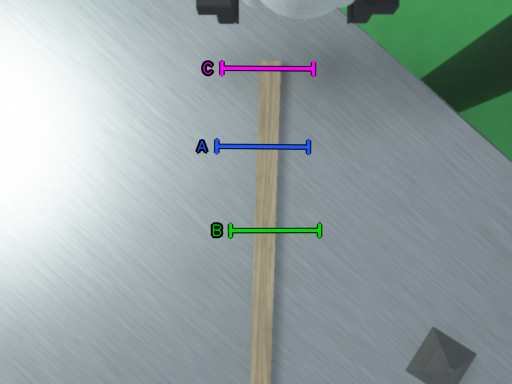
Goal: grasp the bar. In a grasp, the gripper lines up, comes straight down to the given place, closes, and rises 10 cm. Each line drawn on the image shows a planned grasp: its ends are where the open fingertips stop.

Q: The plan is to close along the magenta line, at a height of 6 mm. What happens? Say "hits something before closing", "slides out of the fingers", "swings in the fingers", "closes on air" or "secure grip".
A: secure grip
